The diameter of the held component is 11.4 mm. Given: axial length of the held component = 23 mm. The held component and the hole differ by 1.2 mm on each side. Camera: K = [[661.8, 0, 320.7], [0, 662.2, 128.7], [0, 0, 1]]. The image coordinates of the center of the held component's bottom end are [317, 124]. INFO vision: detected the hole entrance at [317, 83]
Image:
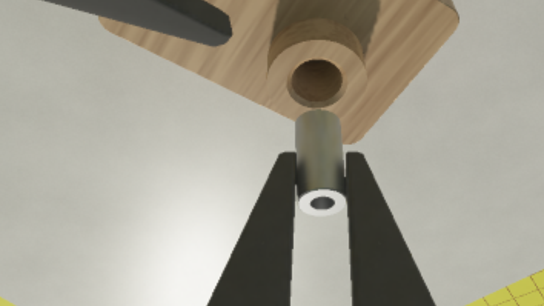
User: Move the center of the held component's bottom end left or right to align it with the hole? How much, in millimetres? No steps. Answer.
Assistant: right, 0.6 mm

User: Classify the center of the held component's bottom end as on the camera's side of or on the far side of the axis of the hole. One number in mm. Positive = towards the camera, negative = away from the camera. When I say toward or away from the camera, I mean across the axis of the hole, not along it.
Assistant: -0.6

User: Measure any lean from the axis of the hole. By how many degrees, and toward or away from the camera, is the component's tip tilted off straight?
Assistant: 12 degrees, toward the camera.

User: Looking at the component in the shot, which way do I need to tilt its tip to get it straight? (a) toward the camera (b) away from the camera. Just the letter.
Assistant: b

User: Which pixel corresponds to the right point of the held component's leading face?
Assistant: [340, 123]

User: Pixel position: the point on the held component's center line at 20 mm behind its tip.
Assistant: [321, 191]

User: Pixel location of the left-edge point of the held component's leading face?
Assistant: [294, 126]

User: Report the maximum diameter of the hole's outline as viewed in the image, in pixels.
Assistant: 52 px

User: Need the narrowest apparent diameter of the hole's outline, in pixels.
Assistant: 43 px

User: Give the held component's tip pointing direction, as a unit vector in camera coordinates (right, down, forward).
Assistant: [-0.05, -0.77, 0.64]

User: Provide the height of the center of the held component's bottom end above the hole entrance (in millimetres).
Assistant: 17.1 mm

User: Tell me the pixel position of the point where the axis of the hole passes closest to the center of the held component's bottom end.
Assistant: [319, 122]

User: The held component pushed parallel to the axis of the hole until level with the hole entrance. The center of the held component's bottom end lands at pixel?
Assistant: [315, 85]
